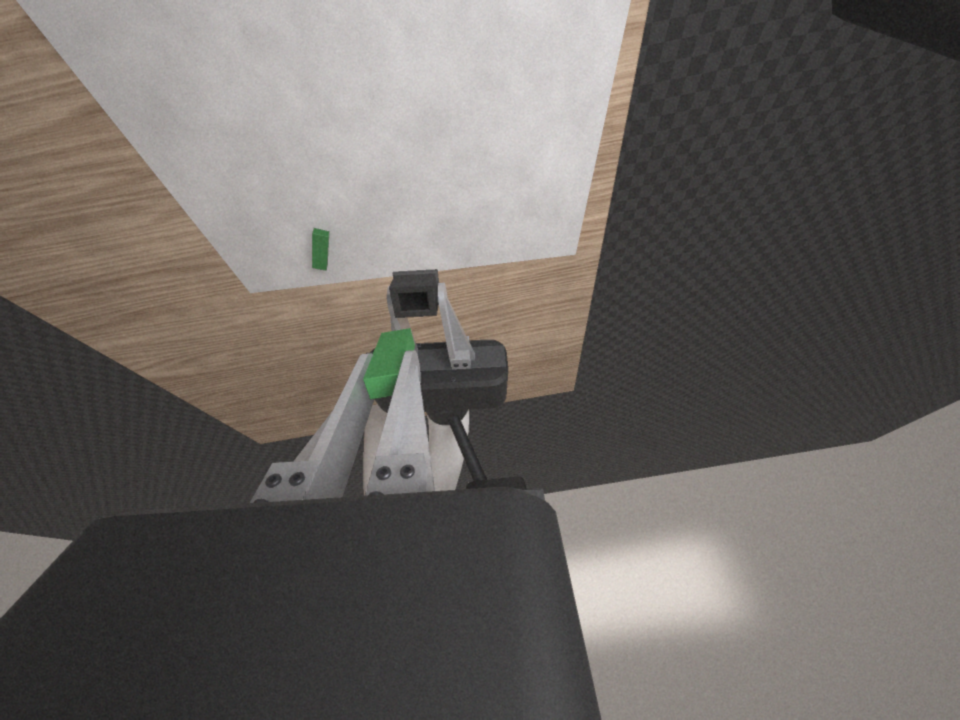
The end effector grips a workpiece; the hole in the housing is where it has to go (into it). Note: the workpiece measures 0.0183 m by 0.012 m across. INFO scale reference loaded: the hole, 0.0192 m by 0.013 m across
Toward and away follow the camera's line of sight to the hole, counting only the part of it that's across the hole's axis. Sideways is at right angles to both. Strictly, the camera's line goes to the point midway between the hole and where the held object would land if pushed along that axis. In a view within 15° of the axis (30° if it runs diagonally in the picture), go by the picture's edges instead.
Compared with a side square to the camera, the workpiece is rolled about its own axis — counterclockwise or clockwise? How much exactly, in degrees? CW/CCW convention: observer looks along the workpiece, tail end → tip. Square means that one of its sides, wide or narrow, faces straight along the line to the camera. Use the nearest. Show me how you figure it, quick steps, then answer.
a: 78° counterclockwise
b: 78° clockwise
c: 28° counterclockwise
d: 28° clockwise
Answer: Across its tip, its midline runs from [384, 340] to [412, 336]
Square to the camera, that would run from [384, 334] to [412, 342]
So it's rolled about 28° counterclockwise
So: c
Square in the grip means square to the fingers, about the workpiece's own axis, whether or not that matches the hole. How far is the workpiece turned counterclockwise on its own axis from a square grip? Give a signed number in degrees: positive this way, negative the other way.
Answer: 4
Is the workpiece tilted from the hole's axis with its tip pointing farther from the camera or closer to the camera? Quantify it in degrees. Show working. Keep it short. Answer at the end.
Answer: Tip at [398, 338]
50 mm back along its center line: [386, 380]
If it were straight, that would be at [382, 389]
The difference has a component of 9.5 px closer to the camera
At about 1.5 px/mm, that's 9.5 / 1.5 = 6.3 mm
Its tail end leans asin(6.3 / 50) = 7° that way, so its tip points farther from the camera
So: Farther, 7°
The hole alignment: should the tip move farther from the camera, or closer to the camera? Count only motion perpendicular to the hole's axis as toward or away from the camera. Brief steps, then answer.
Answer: Tip at [398, 338], hole at [413, 302]
Gap along the axis ≈ 29.9 mm
Pushed straight in, it lands at [405, 316]
Its miss has a component of 15.8 px farther from the camera
Scale that way ≈ 1.28 px/mm
Offset = 15.8 / 1.28 = 12.3 mm
So: Closer
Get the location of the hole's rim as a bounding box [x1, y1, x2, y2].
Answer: [397, 292, 428, 311]
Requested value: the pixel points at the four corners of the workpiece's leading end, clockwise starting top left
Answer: [382, 333], [409, 328], [414, 344], [387, 348]
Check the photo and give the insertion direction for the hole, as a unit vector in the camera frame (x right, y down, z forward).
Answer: [-0.02, -0.57, 0.82]
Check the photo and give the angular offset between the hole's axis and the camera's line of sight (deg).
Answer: 27°
